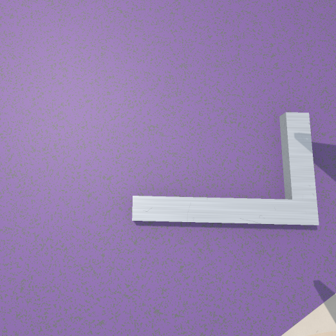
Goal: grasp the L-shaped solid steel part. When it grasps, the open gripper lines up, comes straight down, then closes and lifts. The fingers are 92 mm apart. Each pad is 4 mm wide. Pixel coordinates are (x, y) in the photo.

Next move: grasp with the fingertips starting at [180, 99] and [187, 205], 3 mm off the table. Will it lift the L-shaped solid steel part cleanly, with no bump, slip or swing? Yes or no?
No
